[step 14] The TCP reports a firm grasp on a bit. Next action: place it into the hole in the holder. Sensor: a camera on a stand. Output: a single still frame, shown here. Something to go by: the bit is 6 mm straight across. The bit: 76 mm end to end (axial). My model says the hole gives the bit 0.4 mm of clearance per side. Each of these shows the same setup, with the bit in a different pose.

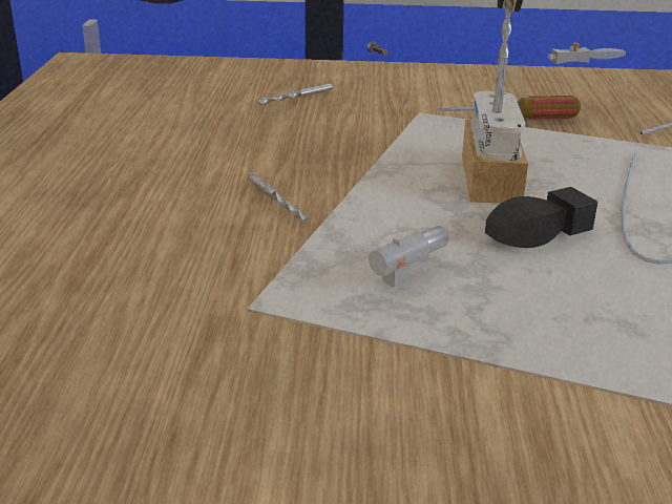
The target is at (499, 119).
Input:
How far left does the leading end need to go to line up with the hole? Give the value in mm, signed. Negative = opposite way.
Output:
-1.8

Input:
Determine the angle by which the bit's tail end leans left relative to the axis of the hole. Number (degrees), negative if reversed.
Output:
0

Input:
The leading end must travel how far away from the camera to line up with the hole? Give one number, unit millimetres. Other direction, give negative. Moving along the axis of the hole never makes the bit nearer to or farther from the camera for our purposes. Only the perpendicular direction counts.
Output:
-2.4

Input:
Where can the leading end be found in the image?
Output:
(497, 111)

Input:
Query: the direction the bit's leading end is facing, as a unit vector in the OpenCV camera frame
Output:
[-0.06, 0.96, 0.27]

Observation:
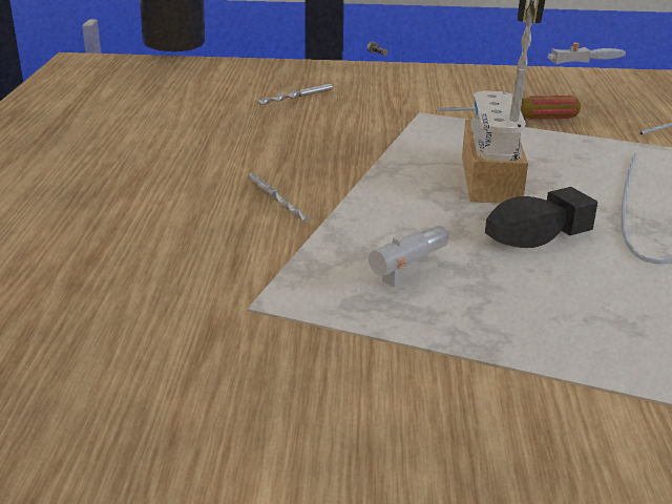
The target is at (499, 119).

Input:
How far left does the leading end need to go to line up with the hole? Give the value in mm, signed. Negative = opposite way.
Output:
9.3

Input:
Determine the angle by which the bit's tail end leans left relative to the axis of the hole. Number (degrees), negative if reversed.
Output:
-2

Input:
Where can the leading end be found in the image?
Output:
(514, 119)

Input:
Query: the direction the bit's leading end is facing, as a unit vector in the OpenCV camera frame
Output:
[-0.04, 0.87, 0.48]

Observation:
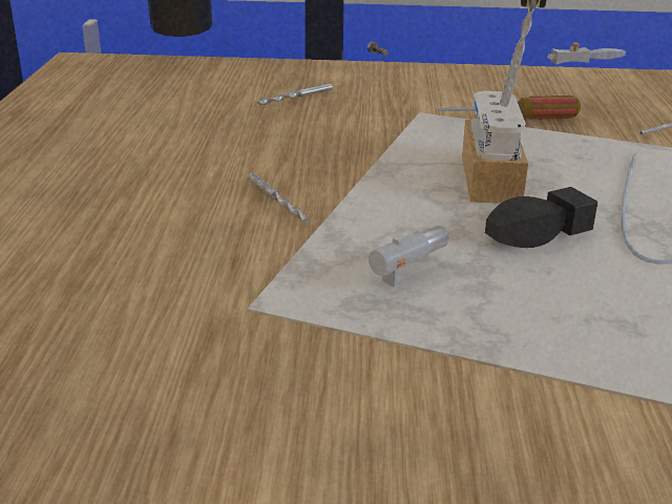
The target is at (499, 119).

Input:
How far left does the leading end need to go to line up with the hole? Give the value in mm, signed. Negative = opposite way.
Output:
1.7

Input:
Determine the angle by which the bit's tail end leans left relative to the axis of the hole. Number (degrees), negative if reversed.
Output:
-9

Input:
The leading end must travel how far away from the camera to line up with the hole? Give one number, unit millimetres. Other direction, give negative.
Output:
-2.0

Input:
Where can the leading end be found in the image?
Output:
(503, 105)

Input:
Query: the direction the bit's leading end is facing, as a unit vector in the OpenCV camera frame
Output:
[-0.19, 0.89, 0.42]

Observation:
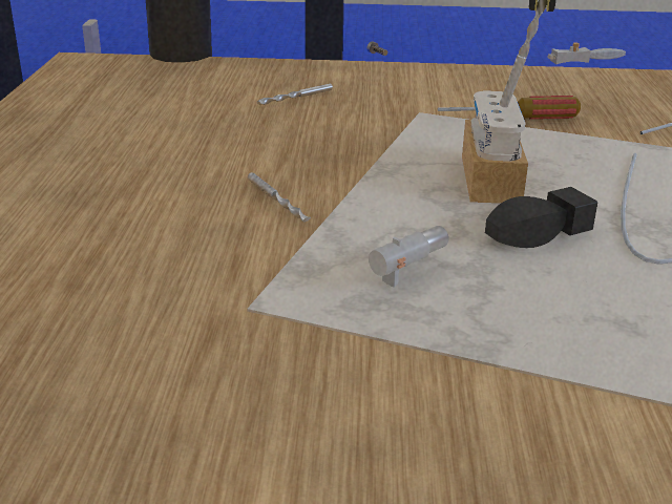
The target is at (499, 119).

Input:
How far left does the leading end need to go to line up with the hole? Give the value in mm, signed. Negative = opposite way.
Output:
1.6

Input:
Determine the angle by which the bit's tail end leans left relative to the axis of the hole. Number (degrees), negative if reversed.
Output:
-14

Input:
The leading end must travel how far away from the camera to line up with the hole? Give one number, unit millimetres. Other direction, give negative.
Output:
0.2

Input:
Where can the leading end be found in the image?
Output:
(503, 106)

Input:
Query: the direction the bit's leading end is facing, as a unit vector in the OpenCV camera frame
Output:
[-0.25, 0.82, 0.51]

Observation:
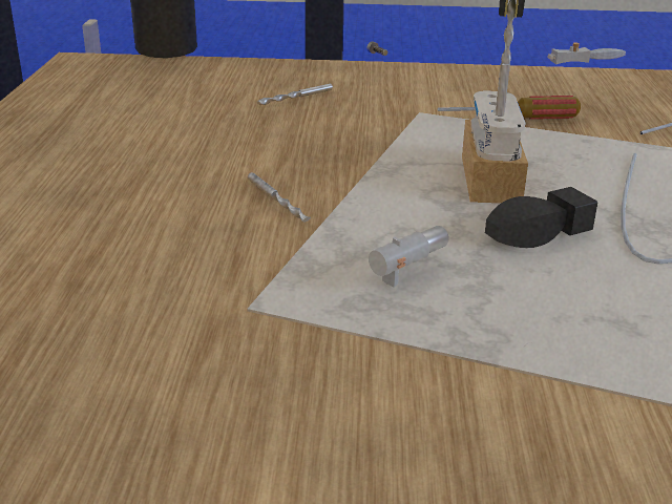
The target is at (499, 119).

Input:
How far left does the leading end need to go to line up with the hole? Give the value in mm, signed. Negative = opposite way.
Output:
0.0

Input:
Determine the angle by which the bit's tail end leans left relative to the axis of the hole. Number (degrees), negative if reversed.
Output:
0

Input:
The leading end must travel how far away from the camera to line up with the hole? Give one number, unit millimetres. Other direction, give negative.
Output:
0.0

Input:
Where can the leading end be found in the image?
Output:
(499, 115)

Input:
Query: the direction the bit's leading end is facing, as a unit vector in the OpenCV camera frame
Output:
[-0.02, 0.88, 0.48]

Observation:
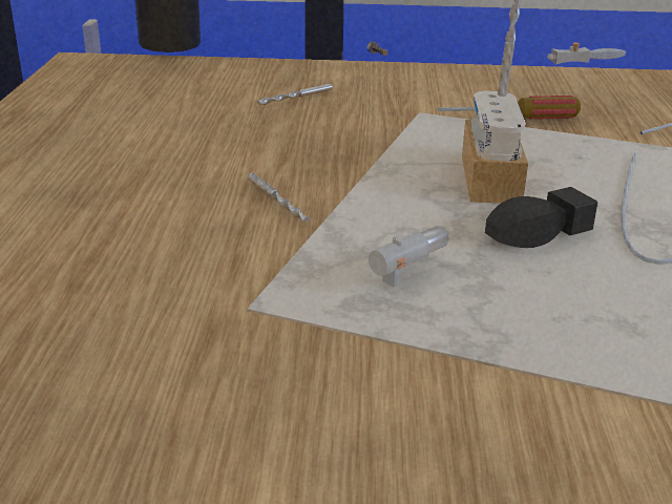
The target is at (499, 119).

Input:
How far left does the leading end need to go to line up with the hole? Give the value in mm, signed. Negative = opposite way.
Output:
0.0

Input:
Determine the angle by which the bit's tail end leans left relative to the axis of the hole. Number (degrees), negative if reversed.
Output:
-2

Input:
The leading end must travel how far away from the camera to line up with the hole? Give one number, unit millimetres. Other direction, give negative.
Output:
-3.9

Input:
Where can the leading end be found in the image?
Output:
(501, 95)

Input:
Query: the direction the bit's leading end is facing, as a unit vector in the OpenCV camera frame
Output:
[-0.06, 0.90, 0.43]
